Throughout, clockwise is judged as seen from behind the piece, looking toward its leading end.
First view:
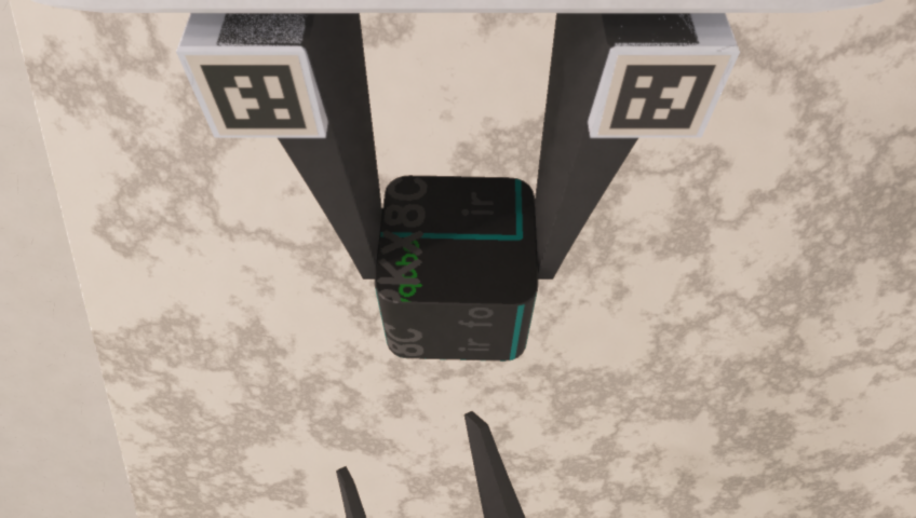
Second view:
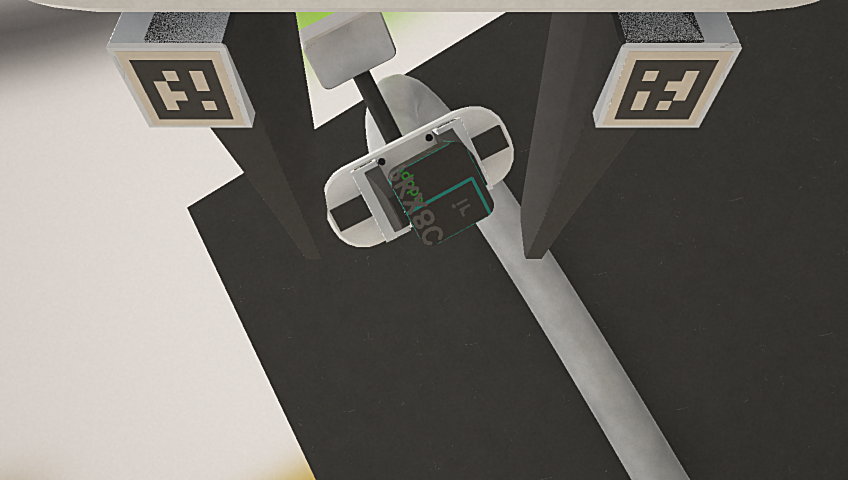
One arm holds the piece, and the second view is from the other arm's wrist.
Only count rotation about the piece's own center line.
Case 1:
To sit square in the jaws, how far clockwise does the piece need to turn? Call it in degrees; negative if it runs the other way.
-2
